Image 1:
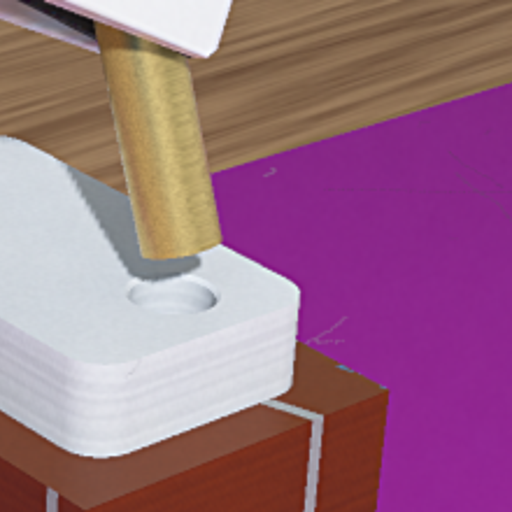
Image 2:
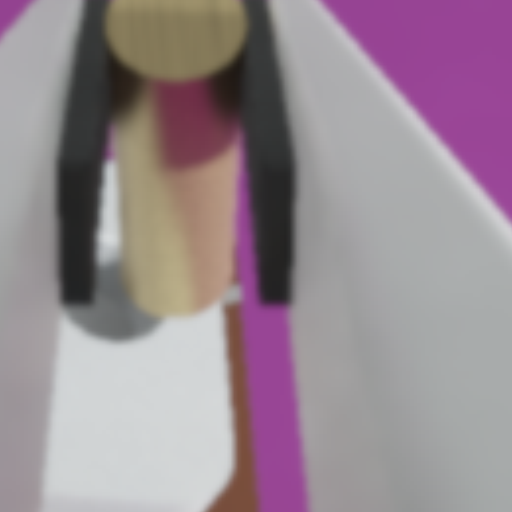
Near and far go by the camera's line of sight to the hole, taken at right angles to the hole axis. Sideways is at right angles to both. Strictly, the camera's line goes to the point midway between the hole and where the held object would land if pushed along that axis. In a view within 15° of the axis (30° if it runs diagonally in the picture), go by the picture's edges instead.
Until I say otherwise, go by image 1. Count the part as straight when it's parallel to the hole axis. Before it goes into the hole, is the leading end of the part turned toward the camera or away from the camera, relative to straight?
toward
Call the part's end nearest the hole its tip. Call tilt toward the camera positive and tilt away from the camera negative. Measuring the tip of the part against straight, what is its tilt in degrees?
+11°
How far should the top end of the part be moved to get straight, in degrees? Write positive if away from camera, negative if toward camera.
-11°
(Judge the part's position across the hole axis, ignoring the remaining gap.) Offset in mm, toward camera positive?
4.6 mm
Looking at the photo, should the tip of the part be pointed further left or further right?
It should be pointed further left.
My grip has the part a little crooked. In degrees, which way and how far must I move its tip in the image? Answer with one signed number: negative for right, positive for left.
14°
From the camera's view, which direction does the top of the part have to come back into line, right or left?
Right
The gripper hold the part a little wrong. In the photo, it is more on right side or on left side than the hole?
Right side
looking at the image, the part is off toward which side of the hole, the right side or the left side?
the right side
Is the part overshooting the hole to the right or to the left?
right
